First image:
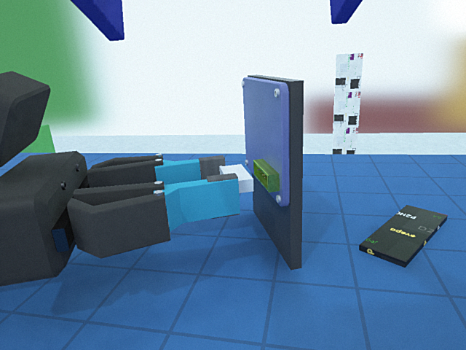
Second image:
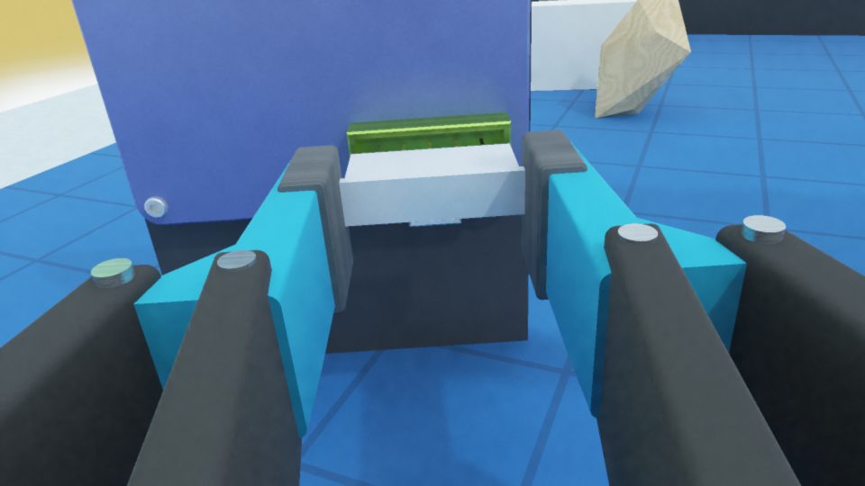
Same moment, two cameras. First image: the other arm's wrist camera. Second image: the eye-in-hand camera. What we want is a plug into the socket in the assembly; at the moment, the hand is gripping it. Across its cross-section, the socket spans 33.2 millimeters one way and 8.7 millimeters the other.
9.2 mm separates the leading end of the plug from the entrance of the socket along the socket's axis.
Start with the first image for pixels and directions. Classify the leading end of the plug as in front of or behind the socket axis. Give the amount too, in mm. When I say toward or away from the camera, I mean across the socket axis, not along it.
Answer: 0 mm
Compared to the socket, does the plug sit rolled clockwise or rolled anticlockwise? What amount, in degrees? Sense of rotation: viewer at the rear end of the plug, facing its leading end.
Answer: 0°
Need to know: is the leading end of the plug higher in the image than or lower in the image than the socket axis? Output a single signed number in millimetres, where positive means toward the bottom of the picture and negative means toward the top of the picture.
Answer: 0
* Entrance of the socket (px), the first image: (260, 175)
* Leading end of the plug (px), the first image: (247, 176)
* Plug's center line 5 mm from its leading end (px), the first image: (240, 177)
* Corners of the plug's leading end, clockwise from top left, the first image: (241, 164), (253, 178), (254, 191), (242, 175)
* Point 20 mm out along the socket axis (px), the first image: (232, 178)
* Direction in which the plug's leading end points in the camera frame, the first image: [0.97, -0.12, 0.19]
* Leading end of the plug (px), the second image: (431, 167)
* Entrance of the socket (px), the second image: (430, 153)
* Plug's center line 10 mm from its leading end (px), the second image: (432, 185)
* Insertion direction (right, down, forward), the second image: [-0.03, -0.47, 0.88]
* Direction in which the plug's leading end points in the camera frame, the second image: [-0.03, -0.47, 0.88]
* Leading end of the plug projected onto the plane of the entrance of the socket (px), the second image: (430, 153)
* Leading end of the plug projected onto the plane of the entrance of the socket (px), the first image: (260, 175)
